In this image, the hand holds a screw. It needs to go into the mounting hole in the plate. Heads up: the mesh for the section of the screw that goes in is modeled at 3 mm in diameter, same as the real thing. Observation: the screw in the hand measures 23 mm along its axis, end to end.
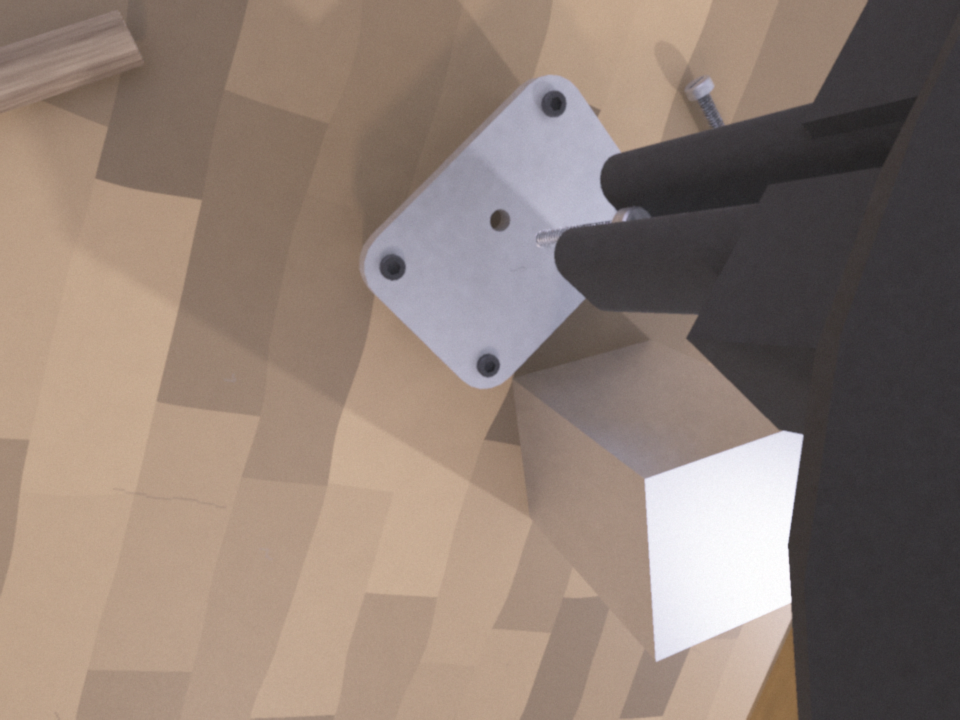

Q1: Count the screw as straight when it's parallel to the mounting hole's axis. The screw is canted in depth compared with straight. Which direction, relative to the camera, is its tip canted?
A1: Toward the camera

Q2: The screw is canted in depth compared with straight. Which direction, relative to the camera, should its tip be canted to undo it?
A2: Away from the camera

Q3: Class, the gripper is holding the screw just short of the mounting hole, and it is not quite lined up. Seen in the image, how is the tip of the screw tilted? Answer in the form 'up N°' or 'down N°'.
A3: down 12°

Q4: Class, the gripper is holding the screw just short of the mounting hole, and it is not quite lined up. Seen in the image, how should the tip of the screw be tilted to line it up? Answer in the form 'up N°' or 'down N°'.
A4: up 12°

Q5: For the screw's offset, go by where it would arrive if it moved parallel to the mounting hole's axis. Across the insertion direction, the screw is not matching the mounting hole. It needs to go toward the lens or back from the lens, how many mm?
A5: Toward the lens, 0.8 mm.

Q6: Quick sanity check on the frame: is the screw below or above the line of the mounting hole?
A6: Below

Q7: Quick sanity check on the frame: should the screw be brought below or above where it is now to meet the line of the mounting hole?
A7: Above
